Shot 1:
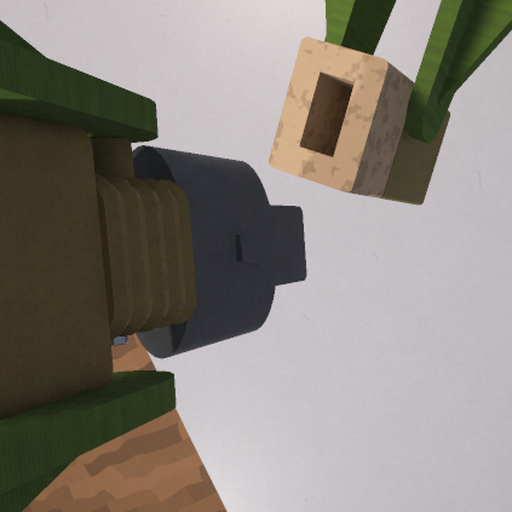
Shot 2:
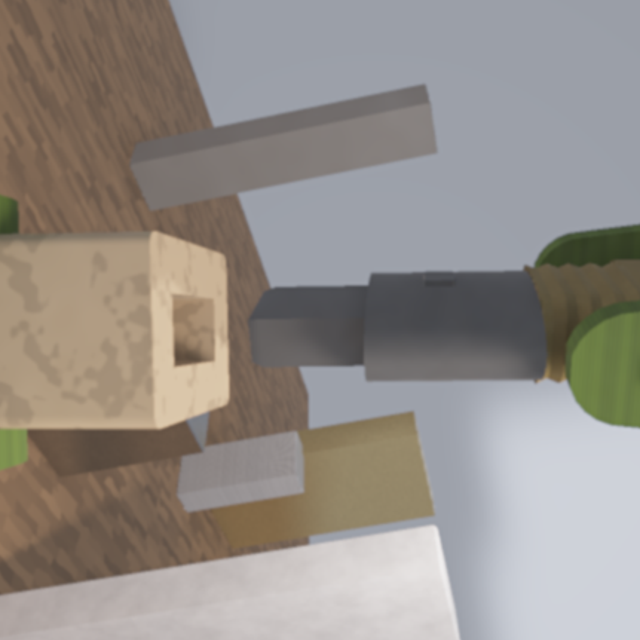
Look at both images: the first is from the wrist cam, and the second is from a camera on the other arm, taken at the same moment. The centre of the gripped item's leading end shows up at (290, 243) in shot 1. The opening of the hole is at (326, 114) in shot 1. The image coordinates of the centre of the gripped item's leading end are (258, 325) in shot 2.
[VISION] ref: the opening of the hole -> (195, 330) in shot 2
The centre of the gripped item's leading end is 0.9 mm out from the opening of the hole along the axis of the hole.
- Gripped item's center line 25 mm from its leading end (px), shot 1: (204, 249)
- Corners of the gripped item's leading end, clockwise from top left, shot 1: (274, 212), (302, 211), (306, 275), (278, 276)
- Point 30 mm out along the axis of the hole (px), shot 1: (228, 71)
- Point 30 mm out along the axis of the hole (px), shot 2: (493, 327)
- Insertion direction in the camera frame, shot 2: [-1.00, 0.01, 0.08]
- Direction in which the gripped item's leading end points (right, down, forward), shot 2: [-1.00, 0.01, 0.05]
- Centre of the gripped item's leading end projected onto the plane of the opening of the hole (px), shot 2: (251, 325)
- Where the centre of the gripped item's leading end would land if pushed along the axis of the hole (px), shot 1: (293, 243)
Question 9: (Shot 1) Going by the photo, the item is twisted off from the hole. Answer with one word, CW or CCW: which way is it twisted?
CCW
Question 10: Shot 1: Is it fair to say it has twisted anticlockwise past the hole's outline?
Yes
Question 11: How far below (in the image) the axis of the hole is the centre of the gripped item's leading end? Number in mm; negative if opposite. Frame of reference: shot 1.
24.0
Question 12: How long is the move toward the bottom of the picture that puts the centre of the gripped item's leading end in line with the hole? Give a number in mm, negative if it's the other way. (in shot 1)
-24.0
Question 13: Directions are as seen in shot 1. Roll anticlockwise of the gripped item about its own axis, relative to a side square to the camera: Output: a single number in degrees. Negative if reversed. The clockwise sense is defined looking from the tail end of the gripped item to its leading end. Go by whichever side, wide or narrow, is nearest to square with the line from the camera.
-1
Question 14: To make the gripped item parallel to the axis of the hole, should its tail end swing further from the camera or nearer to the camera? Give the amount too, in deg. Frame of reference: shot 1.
0°
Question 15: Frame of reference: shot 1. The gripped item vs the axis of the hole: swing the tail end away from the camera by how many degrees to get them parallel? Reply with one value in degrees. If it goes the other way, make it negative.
0
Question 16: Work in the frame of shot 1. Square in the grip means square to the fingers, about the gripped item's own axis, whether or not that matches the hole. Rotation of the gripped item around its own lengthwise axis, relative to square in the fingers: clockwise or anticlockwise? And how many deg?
0°
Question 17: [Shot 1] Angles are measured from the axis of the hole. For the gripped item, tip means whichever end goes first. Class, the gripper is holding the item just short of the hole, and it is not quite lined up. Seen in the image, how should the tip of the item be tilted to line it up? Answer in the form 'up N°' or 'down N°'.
down 2°
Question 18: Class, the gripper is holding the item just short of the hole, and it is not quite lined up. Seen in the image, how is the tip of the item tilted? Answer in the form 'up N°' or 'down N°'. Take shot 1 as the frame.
up 2°
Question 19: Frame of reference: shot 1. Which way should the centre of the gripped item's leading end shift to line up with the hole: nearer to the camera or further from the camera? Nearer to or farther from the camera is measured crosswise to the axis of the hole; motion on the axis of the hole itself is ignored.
Nearer
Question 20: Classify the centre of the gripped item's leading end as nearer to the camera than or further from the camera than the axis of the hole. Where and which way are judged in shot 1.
Further
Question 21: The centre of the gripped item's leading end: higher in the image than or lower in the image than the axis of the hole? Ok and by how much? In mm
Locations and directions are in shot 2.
0.5 mm higher
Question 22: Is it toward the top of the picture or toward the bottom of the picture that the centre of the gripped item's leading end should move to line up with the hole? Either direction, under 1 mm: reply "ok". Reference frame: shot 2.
ok
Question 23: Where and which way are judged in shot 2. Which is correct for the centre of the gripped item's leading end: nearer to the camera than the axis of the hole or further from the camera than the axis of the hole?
Further
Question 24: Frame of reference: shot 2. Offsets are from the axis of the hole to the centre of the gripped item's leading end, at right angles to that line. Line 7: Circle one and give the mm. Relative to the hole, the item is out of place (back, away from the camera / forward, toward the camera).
Back, away from the camera, 24.1 mm
